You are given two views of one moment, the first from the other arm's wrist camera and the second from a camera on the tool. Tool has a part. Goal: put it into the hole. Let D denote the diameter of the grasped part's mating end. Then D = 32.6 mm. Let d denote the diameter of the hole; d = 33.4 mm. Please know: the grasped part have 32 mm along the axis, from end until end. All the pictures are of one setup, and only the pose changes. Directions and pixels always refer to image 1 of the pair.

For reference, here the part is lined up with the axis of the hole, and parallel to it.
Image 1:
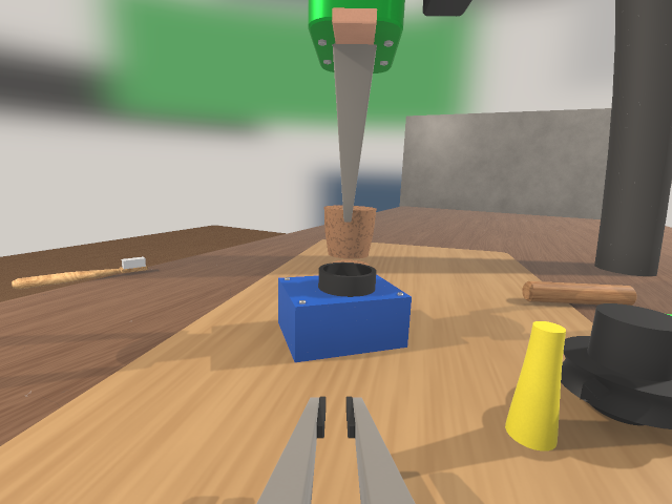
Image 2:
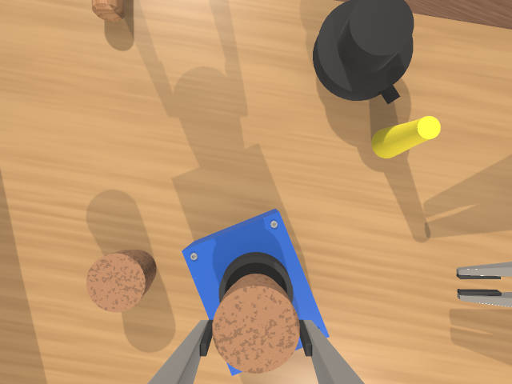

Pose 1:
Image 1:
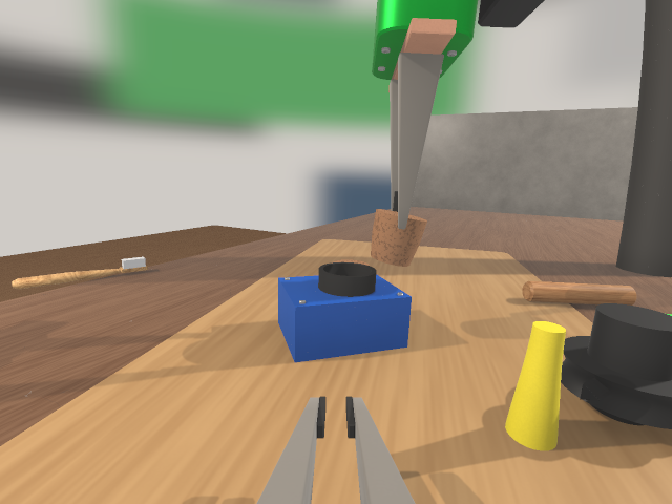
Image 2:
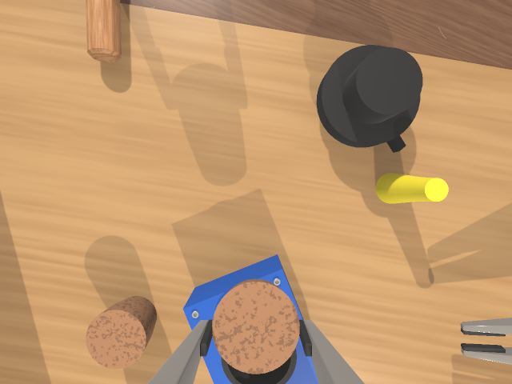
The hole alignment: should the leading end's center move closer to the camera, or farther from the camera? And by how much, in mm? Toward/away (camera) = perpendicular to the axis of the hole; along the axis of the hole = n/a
3 mm closer
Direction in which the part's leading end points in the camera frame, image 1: [-0.21, 0.95, 0.22]
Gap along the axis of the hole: 8 mm
